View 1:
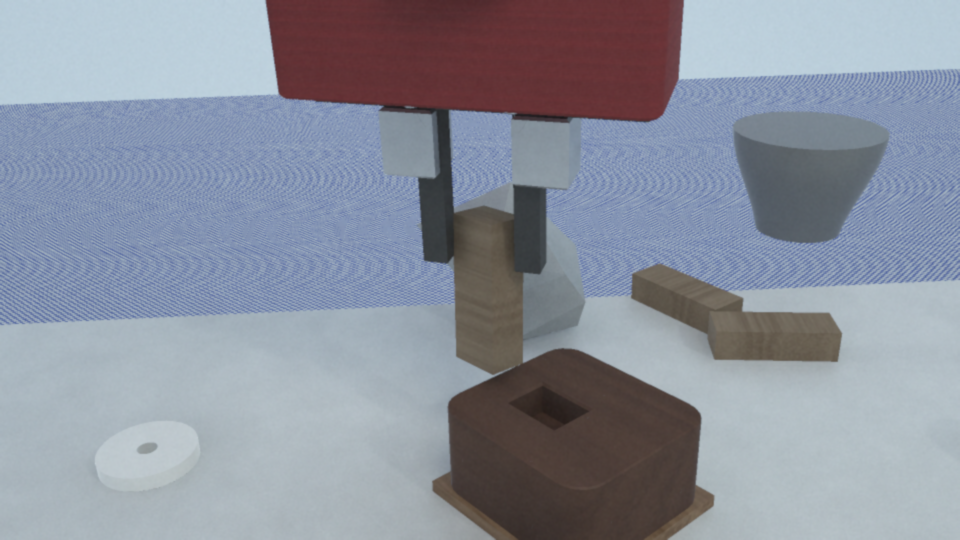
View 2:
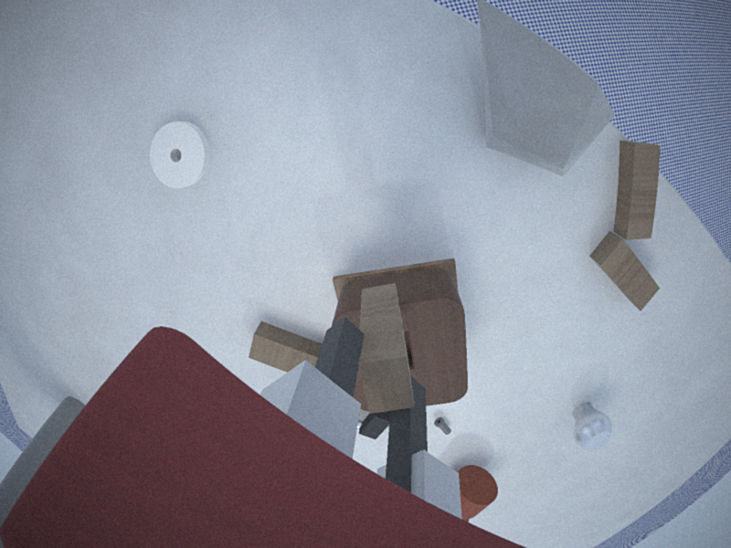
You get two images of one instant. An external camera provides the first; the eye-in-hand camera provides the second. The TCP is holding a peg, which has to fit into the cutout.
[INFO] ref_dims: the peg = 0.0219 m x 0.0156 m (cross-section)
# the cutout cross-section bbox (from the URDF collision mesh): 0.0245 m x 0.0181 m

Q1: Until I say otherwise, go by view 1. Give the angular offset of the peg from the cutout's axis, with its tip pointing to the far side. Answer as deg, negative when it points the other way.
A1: -4
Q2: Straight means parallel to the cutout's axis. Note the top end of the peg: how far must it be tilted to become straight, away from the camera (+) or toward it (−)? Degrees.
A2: -4°
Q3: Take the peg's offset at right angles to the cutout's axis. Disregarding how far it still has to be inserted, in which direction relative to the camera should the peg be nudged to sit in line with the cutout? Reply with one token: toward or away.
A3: toward
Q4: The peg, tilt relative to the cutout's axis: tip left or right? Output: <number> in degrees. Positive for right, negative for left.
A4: 0
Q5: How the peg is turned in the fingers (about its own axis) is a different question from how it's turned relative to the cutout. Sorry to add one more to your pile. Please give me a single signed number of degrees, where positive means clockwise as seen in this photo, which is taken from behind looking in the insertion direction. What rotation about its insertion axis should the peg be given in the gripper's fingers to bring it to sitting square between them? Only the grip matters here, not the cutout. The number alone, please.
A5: -32
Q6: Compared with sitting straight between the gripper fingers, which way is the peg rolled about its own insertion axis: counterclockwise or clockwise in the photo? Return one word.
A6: clockwise
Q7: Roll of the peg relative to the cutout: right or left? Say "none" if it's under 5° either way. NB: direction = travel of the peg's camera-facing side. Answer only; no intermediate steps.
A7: none
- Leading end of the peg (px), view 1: (489, 360)
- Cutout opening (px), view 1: (548, 404)
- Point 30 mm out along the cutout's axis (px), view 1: (548, 332)
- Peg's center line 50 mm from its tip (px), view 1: (487, 237)
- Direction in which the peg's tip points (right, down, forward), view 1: [0.02, 0.94, 0.33]
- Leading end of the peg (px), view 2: (382, 306)
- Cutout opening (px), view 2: (394, 352)
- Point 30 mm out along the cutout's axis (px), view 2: (394, 391)
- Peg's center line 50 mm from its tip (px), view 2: (386, 370)
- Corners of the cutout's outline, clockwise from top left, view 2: (373, 336), (407, 331), (413, 367), (381, 371)
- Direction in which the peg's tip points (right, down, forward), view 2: [0.02, -0.36, 0.93]
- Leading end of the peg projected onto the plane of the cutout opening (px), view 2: (382, 301)
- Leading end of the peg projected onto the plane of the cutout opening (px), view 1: (489, 372)
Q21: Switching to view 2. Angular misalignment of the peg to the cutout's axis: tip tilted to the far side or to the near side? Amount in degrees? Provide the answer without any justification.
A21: Far side, 4°
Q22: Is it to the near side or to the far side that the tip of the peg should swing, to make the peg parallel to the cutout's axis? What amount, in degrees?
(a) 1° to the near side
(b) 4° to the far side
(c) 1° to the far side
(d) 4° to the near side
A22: d
